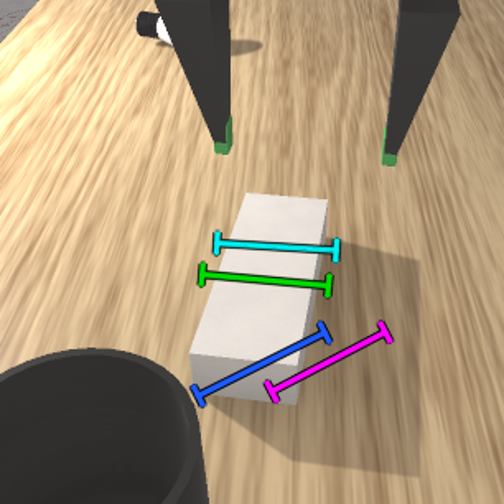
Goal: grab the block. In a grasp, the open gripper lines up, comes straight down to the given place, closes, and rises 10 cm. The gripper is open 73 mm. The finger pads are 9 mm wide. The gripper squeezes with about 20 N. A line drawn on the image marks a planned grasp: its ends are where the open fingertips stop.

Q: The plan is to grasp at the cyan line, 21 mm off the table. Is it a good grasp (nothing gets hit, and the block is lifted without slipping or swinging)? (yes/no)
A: yes
